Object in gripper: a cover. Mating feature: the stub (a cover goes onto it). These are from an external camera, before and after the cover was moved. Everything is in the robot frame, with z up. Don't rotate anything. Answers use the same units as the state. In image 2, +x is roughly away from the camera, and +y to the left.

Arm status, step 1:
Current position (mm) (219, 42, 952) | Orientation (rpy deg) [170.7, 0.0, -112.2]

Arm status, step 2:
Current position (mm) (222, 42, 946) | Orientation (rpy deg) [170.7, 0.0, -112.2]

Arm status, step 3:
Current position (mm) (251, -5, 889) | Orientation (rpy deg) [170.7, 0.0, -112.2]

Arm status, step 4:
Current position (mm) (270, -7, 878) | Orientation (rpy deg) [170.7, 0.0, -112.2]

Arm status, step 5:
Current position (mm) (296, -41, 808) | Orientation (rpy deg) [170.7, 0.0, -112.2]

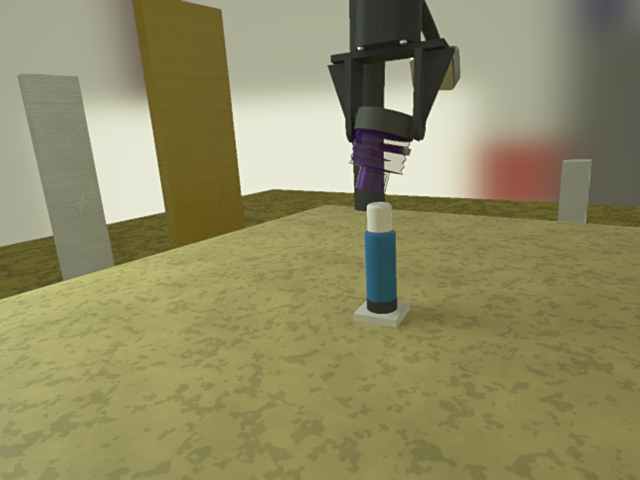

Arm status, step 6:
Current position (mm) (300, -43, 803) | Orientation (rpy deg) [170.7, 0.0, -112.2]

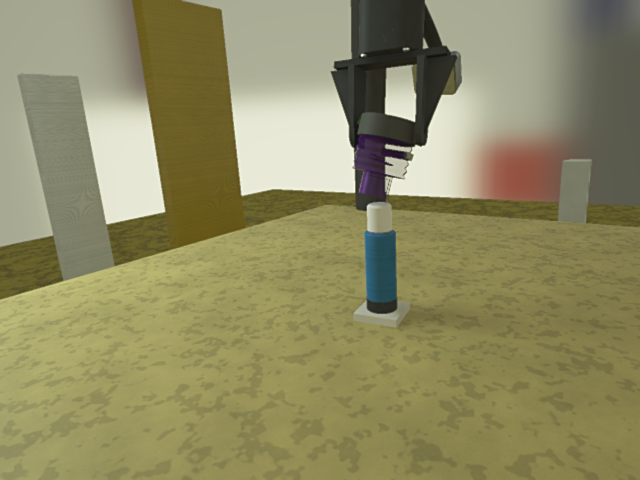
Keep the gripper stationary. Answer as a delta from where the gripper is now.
(0, 0, 0)
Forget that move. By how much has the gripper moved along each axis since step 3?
(49, -38, -86)
